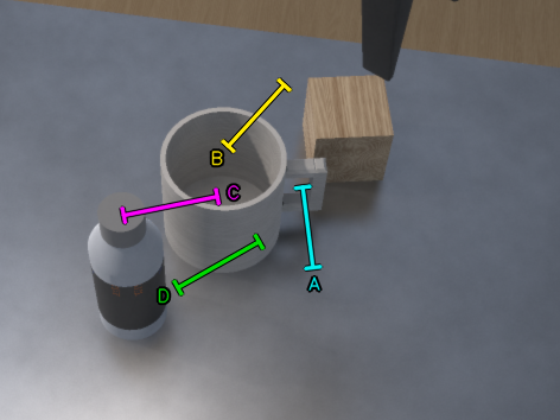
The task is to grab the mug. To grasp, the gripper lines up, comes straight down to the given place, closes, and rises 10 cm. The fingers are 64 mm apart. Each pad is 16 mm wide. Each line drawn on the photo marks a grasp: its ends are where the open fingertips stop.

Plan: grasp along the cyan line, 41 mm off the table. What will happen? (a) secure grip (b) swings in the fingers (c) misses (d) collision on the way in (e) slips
d
